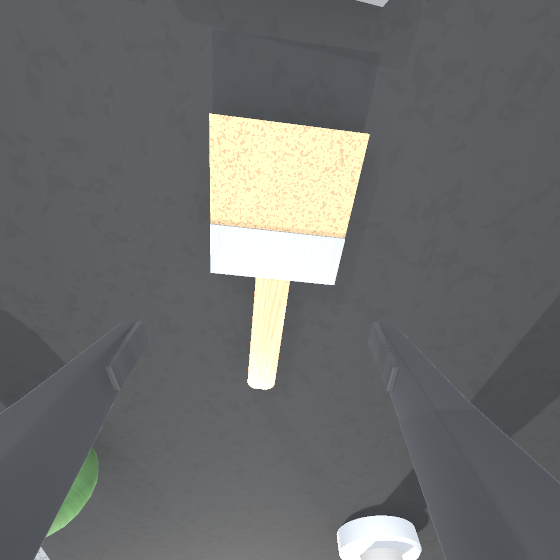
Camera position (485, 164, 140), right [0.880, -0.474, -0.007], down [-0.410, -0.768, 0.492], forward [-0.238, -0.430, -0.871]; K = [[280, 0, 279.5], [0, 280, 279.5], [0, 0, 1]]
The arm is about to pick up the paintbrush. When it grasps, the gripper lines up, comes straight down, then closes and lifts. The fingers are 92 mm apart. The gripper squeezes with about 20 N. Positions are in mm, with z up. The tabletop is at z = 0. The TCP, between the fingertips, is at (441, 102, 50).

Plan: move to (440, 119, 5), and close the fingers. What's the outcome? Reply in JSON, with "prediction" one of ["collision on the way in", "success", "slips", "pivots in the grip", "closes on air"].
{"prediction": "collision on the way in"}

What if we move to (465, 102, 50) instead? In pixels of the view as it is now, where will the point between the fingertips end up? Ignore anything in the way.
(310, 309)

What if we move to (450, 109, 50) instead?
(269, 311)

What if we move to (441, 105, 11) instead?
(260, 279)

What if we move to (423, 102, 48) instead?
(223, 343)

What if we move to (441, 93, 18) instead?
(270, 303)

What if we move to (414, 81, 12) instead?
(241, 329)
